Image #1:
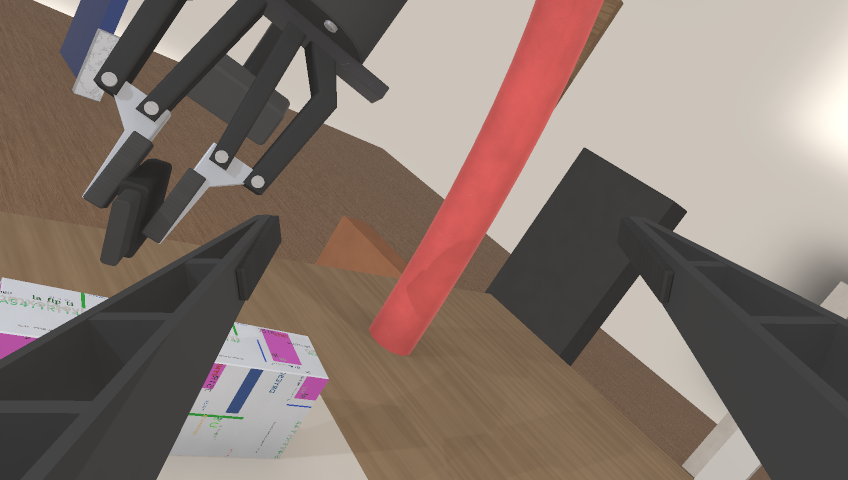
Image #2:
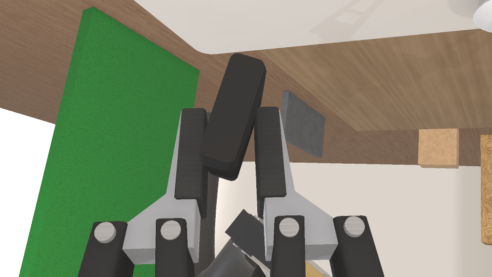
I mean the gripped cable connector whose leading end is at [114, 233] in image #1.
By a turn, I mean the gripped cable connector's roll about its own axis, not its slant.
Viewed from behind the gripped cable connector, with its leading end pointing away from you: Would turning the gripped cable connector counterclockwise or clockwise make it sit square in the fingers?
Counterclockwise

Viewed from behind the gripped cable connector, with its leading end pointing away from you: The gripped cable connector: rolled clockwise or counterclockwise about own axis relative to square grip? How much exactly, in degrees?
Clockwise, 18.8 deg

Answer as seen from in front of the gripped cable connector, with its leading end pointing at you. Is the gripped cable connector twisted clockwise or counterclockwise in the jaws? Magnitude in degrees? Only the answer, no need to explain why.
Counterclockwise, 18.8 deg

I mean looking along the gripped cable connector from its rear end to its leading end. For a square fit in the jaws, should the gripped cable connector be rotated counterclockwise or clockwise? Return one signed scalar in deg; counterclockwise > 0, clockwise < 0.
18.8
